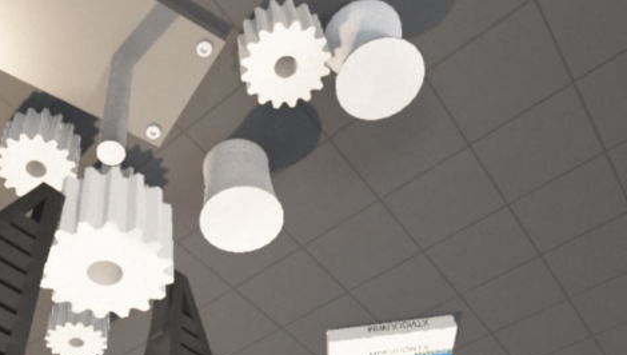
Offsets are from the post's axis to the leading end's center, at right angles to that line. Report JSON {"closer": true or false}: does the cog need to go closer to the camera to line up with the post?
{"closer": false}

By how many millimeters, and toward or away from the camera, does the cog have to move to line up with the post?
7.8 mm away from the camera.

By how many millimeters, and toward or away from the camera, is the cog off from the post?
7.8 mm toward the camera.

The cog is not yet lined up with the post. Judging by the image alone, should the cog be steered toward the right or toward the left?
Toward the left

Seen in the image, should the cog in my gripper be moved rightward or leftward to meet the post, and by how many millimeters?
Leftward, 1.6 mm

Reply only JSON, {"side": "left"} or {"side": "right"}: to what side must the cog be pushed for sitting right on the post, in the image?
{"side": "left"}
